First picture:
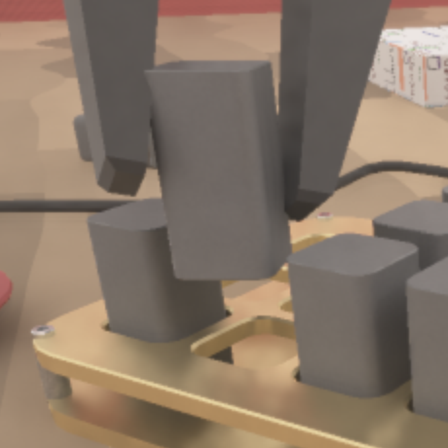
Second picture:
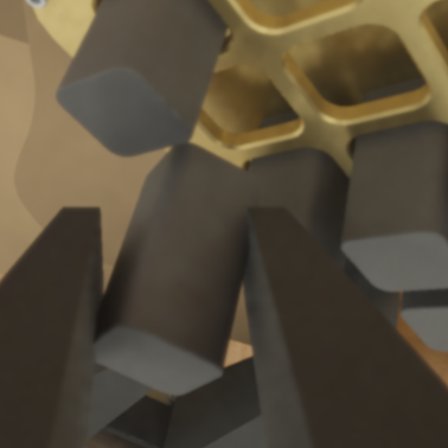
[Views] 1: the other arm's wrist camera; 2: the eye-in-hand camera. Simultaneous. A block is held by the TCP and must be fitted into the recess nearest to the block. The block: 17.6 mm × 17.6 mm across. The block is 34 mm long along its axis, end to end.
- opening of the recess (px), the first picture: [260, 340]
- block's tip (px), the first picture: [236, 266]
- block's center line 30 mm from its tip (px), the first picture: [212, 91]
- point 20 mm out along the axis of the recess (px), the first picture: [246, 239]
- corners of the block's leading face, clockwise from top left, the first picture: [169, 280], [203, 252], [296, 252], [271, 280]
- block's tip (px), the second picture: [202, 182]
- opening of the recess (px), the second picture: [237, 110]
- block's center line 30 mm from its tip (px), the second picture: [158, 337]
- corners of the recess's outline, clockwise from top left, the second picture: [167, 89], [253, 61], [309, 131], [224, 151]
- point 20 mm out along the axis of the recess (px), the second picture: [213, 197]
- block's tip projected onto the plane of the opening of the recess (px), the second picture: [223, 114]
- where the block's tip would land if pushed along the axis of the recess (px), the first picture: [247, 347]
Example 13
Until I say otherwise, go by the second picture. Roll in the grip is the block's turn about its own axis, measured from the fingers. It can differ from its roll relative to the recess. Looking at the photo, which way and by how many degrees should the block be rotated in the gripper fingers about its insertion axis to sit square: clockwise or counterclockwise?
counterclockwise, 26°
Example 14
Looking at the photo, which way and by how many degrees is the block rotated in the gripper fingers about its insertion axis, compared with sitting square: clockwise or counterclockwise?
clockwise, 26°
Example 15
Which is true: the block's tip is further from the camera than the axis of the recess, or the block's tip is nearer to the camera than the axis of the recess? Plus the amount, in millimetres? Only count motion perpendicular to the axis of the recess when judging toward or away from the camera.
further, 2 mm
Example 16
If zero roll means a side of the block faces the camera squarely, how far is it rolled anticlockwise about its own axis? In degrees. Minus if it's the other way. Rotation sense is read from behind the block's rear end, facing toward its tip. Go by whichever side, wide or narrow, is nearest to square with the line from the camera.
-19
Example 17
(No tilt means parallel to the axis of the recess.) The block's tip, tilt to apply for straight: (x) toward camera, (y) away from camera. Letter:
x
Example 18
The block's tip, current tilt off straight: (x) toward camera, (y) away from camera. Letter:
y
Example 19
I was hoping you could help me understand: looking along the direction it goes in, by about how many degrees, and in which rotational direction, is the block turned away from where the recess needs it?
27° counterclockwise
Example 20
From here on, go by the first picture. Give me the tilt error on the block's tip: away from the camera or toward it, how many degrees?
Toward the camera, 3°
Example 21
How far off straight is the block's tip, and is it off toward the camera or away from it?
3°, toward the camera
